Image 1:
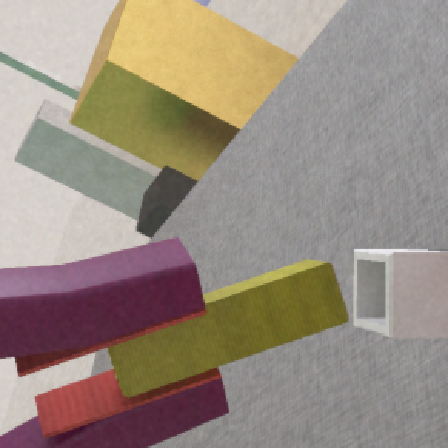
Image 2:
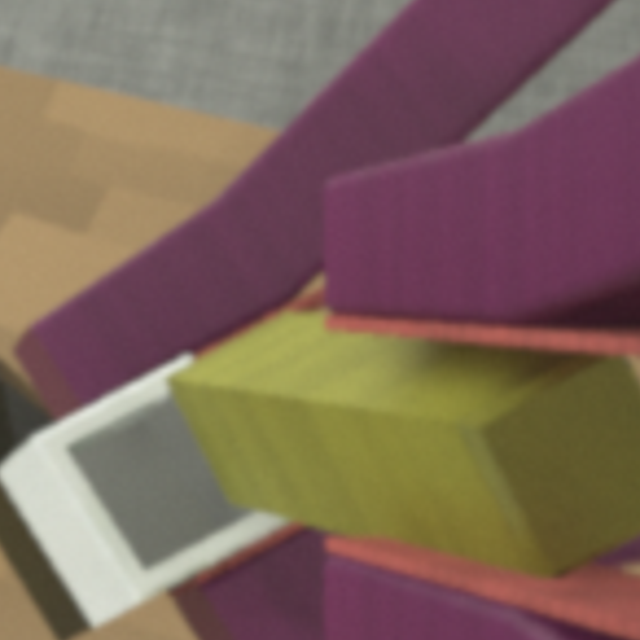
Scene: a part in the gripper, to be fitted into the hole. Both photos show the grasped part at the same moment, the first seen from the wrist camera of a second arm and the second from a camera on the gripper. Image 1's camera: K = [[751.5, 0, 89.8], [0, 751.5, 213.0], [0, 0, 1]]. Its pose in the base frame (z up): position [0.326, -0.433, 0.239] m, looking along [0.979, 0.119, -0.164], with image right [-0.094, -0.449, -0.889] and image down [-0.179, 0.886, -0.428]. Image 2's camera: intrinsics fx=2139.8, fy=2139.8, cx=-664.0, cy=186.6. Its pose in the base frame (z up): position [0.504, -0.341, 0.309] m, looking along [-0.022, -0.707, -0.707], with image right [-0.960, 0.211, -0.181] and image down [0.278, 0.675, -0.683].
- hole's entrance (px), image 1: (370, 291)
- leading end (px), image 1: (330, 288)
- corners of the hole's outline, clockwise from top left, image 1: (357, 259), (385, 262), (385, 326), (356, 318)
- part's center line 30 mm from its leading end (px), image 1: (160, 346)
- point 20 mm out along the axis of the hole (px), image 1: (259, 291)
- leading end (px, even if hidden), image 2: (253, 407)
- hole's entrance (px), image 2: (165, 476)
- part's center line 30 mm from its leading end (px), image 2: (495, 447)
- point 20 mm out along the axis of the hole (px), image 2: (252, 414)
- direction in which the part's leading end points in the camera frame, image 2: [-0.04, 0.03, 1.00]
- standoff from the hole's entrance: 9.4 mm
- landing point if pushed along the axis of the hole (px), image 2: (213, 436)
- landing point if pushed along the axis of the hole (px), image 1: (384, 288)
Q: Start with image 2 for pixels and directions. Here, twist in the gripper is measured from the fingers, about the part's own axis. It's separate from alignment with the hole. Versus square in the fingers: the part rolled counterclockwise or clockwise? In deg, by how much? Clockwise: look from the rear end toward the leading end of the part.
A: counterclockwise, 28°
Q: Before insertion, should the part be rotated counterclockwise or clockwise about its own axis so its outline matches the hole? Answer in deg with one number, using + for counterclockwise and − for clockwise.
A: -1
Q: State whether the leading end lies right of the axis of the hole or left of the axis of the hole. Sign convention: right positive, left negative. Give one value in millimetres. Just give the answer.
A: +3.9
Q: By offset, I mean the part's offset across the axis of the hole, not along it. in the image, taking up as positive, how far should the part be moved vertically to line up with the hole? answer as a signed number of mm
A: -3.0 mm
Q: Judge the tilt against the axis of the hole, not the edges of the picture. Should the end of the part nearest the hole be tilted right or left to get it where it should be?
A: right
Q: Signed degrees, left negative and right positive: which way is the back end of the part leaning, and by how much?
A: +6°
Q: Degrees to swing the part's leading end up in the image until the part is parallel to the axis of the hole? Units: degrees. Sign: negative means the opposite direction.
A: -18
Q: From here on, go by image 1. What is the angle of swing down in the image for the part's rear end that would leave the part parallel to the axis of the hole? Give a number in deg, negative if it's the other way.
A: -19
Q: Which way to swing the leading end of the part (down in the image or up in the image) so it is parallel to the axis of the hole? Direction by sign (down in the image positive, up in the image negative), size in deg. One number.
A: +19
